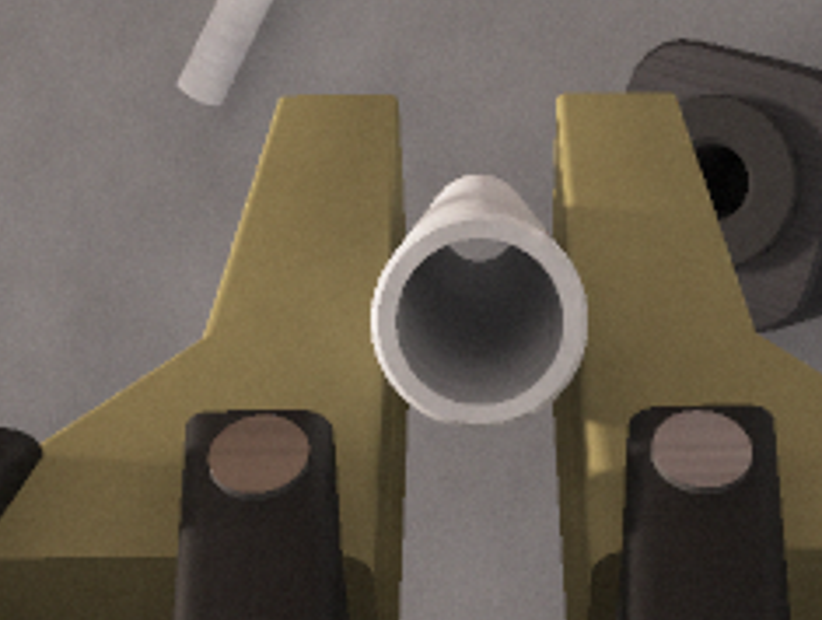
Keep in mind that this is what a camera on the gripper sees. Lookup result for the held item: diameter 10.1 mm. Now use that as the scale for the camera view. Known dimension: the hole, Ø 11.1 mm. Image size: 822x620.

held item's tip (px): (478, 223)
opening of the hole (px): (710, 182)
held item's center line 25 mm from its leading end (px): (479, 239)
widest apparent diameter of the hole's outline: 77 px
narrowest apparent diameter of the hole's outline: 72 px
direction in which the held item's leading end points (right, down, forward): [-0.02, -0.07, 1.00]
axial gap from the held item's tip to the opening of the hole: 69 mm
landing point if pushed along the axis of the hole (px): (713, 209)
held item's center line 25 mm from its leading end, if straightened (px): (339, 231)

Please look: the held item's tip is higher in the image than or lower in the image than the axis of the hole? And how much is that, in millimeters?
4 mm lower

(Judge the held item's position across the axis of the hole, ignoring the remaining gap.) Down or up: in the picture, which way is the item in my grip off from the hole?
down

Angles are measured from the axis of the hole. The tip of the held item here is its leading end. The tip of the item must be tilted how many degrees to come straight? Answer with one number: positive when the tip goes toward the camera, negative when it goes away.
+29.4°

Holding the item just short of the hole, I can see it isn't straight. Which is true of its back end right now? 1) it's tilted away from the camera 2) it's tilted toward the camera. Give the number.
2

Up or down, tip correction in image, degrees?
Down 2.4°

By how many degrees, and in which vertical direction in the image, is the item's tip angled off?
2.4° up
